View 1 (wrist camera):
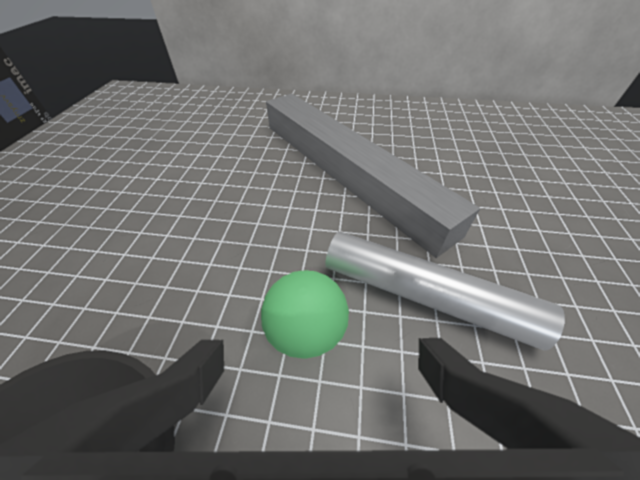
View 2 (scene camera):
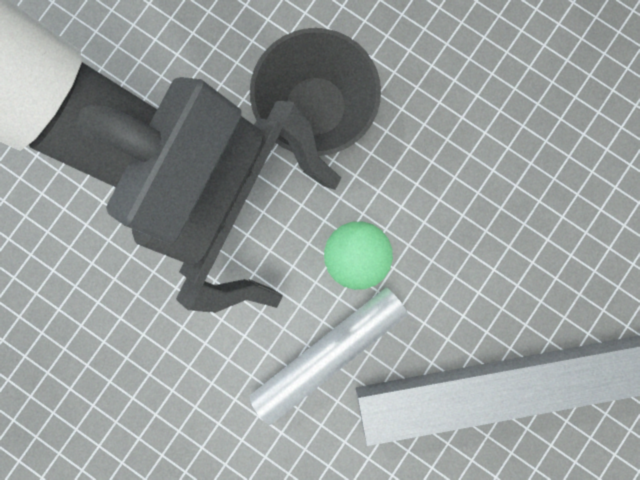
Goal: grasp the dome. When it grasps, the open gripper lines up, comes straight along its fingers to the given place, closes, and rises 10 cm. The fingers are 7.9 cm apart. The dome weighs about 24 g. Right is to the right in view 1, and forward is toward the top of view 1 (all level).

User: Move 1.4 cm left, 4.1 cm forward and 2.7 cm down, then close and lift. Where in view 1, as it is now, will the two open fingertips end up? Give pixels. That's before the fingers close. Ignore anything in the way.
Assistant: (227, 300) and (366, 299)

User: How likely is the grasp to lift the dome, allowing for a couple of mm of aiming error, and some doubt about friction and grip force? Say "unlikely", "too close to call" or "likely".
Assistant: too close to call
